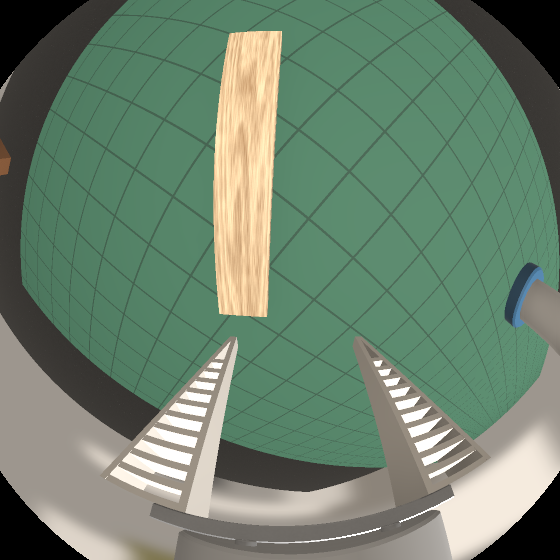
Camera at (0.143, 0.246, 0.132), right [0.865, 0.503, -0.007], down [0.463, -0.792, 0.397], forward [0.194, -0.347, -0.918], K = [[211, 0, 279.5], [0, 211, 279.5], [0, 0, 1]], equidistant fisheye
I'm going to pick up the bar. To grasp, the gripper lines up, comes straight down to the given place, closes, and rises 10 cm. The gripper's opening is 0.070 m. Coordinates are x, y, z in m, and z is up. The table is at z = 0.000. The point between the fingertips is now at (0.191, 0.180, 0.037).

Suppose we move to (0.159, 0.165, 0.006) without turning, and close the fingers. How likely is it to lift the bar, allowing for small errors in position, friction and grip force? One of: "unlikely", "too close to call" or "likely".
likely

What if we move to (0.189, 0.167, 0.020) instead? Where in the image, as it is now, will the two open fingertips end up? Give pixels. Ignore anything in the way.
(231, 336) and (332, 337)

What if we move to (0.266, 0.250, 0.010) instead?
(387, 287) and (453, 287)

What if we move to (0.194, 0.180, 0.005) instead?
(247, 314) and (343, 315)
